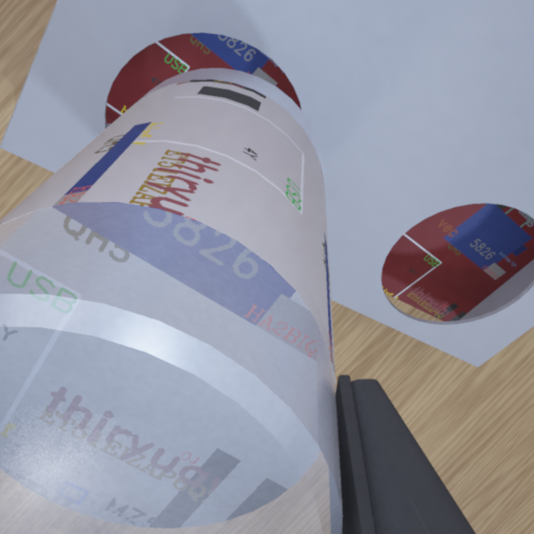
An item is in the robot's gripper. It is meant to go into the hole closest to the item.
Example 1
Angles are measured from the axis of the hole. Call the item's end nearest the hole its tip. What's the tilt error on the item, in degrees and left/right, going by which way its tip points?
7.3° right

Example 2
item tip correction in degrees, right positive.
-7.3

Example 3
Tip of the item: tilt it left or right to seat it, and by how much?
Left by 7.3°

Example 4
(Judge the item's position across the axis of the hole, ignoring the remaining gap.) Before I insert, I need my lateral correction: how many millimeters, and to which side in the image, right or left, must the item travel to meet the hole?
5 mm, left

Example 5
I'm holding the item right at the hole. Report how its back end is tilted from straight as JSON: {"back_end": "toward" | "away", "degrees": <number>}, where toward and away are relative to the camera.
{"back_end": "toward", "degrees": 12.3}

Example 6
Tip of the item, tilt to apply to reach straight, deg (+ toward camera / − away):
12.3°

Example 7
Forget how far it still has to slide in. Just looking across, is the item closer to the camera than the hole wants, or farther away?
farther away
